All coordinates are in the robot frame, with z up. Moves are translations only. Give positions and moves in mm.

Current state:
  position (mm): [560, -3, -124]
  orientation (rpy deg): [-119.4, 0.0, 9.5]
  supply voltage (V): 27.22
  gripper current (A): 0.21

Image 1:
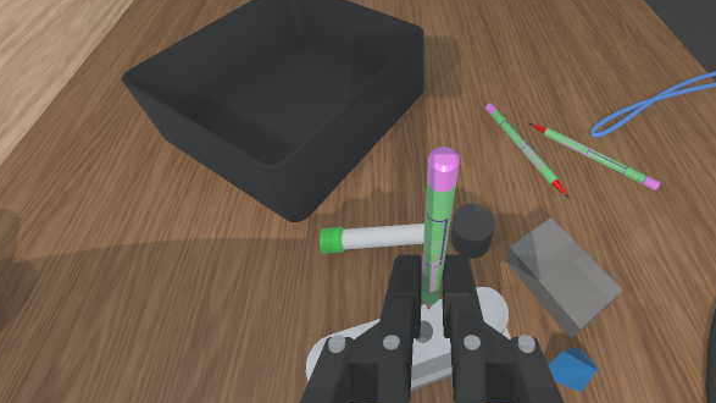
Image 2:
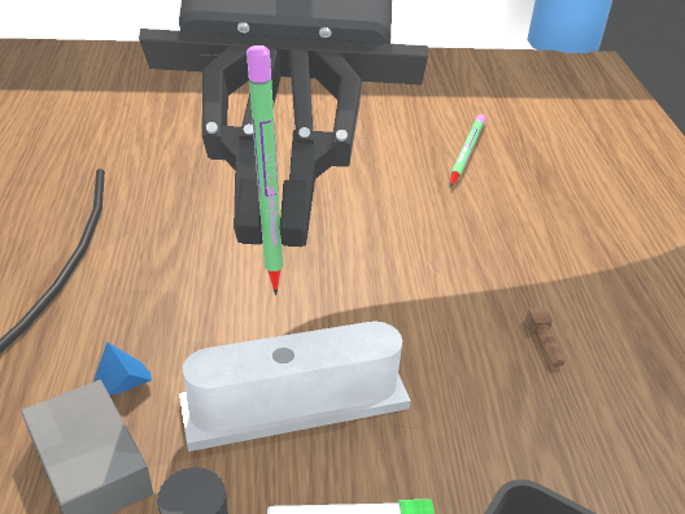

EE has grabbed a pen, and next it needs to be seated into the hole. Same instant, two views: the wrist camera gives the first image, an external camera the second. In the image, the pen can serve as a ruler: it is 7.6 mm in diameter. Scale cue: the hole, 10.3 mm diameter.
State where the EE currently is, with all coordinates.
[560, -3, -124]
